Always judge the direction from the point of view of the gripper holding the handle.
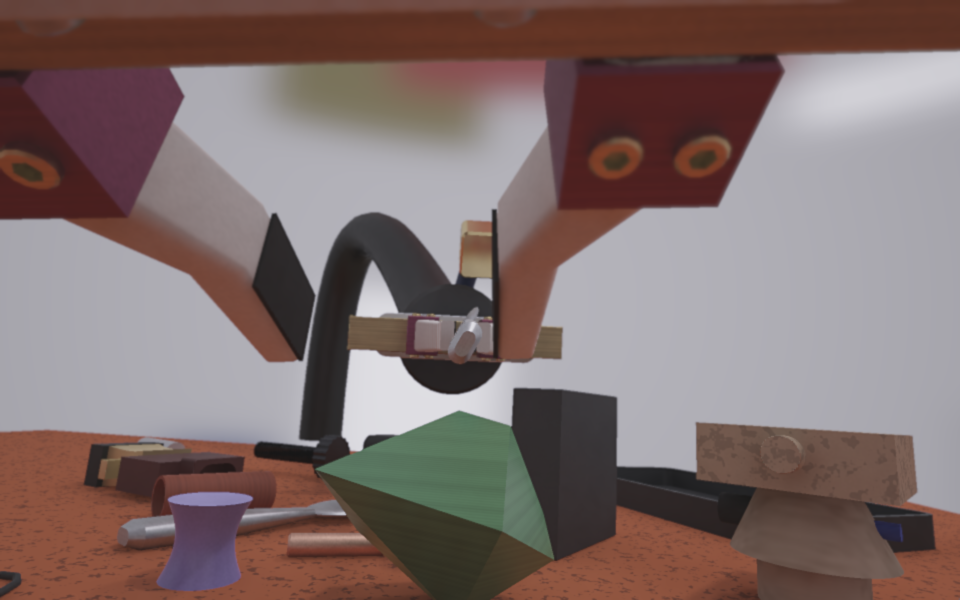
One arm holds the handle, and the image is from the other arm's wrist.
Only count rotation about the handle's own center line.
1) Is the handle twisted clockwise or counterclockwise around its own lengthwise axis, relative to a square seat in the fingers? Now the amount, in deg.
27° counterclockwise
